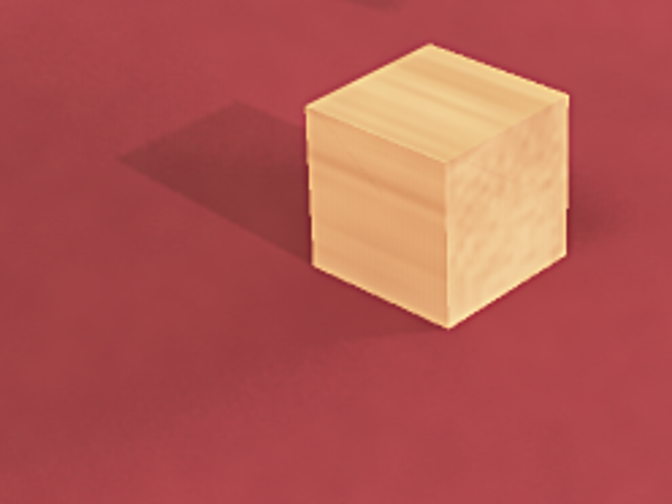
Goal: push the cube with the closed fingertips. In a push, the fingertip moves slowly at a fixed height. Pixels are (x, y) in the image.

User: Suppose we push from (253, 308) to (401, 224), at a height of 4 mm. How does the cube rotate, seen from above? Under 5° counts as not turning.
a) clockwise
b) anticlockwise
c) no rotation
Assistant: a
